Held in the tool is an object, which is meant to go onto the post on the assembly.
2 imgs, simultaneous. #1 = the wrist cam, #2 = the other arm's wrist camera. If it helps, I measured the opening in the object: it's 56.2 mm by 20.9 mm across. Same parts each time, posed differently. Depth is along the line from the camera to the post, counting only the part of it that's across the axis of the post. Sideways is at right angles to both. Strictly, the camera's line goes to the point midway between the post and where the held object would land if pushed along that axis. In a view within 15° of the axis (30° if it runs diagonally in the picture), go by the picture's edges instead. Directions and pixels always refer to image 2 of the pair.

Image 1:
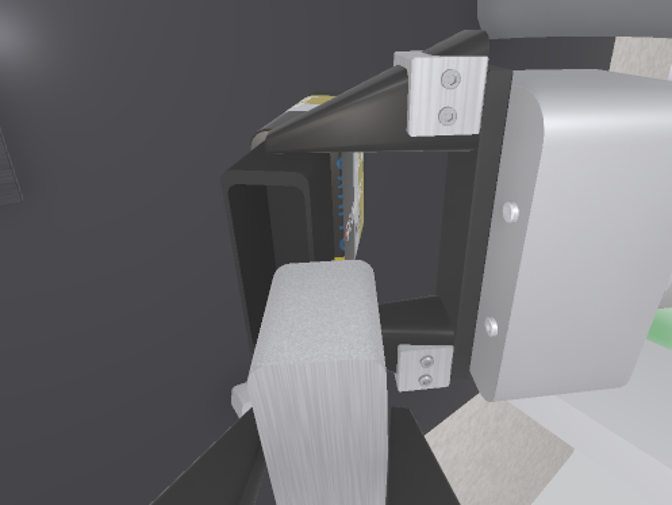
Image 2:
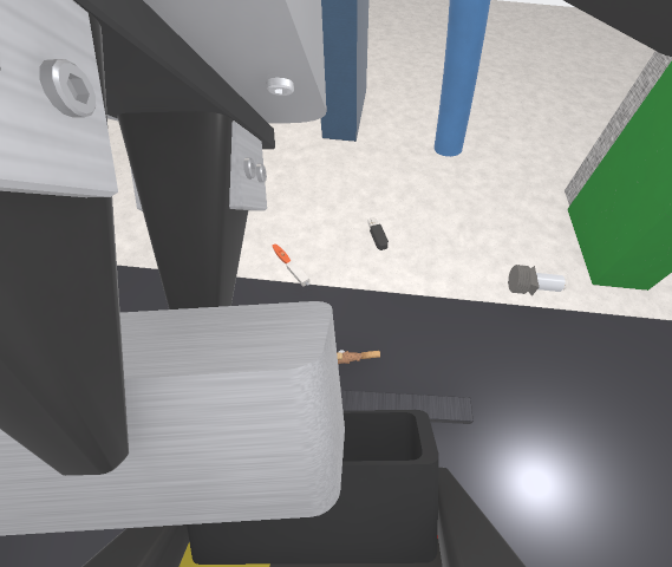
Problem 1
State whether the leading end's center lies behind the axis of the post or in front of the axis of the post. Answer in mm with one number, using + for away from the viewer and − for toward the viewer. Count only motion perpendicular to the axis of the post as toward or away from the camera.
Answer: -5
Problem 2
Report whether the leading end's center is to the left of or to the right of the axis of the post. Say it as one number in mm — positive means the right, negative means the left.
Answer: -25
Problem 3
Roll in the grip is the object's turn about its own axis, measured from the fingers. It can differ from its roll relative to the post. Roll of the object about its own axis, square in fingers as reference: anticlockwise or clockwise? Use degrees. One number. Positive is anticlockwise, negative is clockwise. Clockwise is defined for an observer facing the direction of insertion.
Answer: 0
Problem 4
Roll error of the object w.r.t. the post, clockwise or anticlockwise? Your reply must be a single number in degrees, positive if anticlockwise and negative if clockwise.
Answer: 2
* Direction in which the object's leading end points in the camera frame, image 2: [0.05, 0.93, 0.35]
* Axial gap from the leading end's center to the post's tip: 3 mm

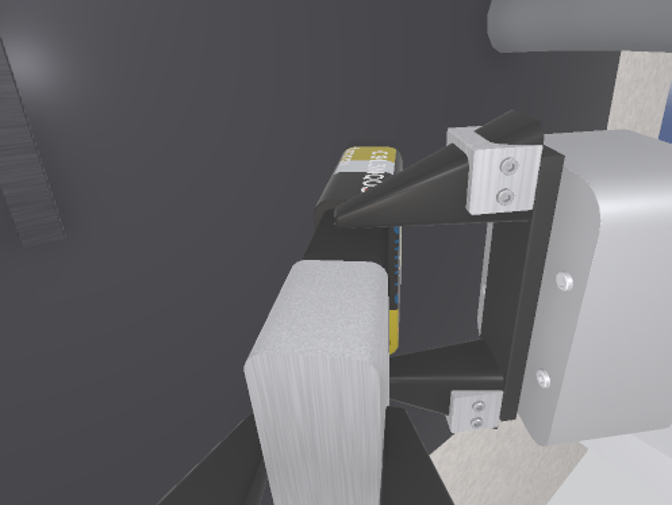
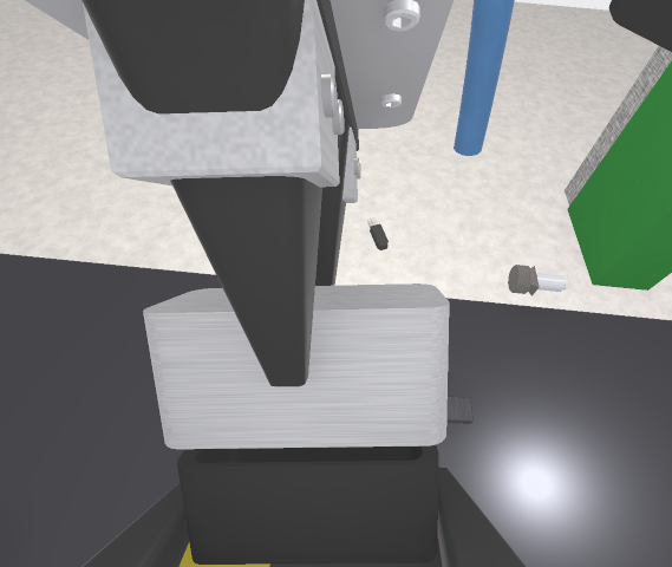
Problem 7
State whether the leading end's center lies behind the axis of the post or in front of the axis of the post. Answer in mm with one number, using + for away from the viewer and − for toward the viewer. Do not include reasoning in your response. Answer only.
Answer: 0
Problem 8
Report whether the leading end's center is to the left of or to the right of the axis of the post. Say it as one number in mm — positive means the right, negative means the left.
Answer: 0
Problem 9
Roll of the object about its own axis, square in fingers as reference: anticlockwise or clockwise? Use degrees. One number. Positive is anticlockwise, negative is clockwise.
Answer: 0
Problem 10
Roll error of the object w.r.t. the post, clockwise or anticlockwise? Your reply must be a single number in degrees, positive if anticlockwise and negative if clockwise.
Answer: 0
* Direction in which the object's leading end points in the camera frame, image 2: [0.02, 0.98, 0.20]
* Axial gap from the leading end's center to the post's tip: 5 mm

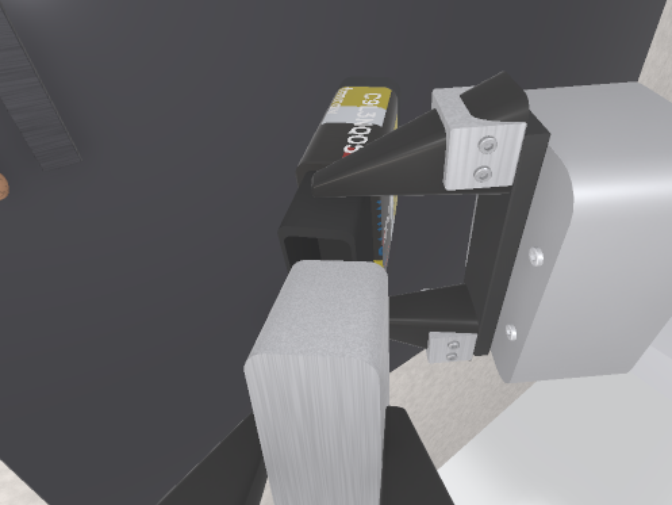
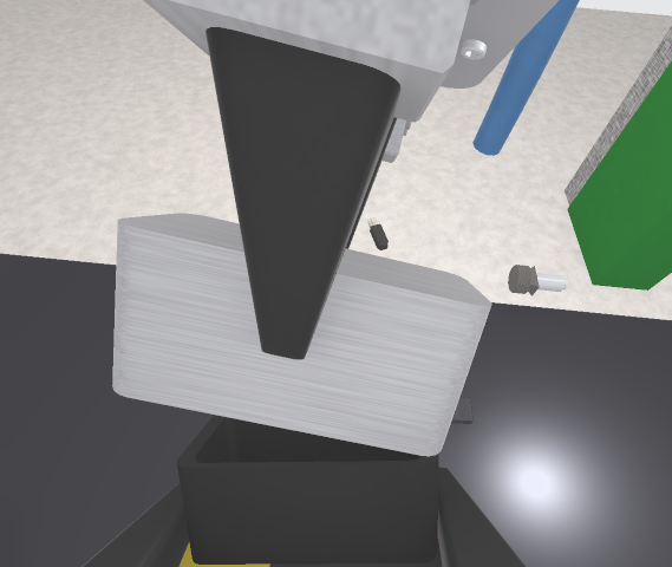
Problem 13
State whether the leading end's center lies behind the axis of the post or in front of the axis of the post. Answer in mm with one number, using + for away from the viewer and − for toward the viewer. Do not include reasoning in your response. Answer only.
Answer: -8
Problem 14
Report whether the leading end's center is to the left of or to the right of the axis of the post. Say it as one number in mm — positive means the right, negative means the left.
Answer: -4
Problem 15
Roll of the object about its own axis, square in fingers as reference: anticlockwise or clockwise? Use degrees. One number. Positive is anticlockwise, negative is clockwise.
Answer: 0
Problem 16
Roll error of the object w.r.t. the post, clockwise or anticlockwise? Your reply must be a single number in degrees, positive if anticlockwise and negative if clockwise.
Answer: 1
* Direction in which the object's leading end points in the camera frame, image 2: [-0.23, 0.94, 0.26]
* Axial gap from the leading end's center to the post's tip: 16 mm
